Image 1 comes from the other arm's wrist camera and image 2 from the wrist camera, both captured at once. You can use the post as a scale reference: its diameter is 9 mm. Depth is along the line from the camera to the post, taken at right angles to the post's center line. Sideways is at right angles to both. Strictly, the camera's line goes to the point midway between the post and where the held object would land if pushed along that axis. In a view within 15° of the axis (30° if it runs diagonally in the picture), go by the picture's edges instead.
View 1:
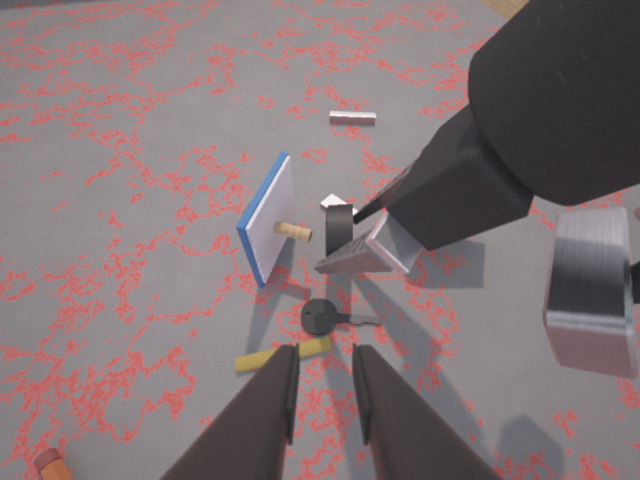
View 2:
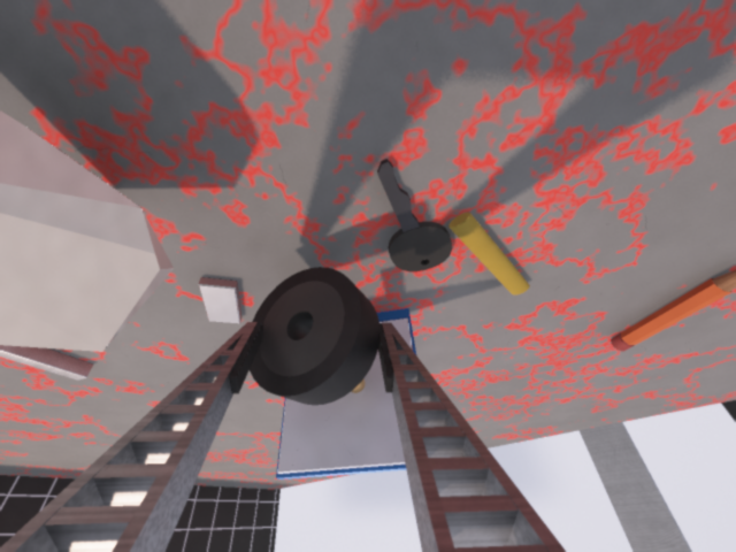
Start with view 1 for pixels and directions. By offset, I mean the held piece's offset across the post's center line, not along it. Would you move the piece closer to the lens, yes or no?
Yes
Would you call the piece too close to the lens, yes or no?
No
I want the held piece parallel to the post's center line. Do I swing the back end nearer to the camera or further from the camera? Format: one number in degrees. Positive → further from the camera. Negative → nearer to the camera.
-4
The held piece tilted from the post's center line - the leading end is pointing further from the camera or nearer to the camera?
Nearer
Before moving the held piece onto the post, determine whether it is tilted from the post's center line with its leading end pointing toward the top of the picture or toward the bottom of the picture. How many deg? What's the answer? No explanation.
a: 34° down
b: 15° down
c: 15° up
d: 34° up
b
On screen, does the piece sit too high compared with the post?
Yes
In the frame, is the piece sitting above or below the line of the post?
Above
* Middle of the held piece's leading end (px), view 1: (328, 238)
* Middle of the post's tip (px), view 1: (310, 236)
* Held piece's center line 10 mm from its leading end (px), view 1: (342, 238)
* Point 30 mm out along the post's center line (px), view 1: (350, 247)
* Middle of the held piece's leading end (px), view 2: (325, 341)
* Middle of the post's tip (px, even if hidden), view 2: (343, 361)
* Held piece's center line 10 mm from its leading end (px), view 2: (311, 332)
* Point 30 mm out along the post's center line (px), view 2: (323, 326)
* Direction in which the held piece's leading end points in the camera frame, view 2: [0.43, 0.48, 0.76]
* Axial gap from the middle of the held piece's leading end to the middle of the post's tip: 12.1 mm
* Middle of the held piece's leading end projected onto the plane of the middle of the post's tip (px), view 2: (332, 354)
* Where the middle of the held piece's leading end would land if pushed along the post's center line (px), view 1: (312, 234)
